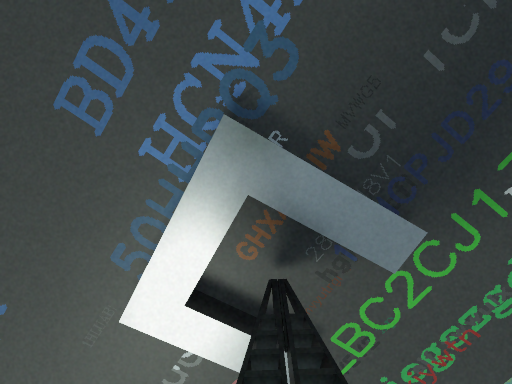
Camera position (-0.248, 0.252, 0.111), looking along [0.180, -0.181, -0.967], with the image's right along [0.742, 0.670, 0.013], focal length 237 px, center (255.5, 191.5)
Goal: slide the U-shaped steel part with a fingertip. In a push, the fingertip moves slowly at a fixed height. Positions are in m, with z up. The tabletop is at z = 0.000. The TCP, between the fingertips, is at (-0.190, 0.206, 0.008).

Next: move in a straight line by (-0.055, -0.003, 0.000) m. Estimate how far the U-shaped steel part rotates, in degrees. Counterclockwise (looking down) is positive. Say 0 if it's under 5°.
0

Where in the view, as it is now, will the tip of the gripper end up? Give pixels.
(186, 216)

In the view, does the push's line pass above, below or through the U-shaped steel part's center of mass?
Through it

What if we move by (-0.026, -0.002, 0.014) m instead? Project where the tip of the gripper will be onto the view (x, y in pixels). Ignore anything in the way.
(232, 271)

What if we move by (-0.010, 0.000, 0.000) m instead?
(262, 270)
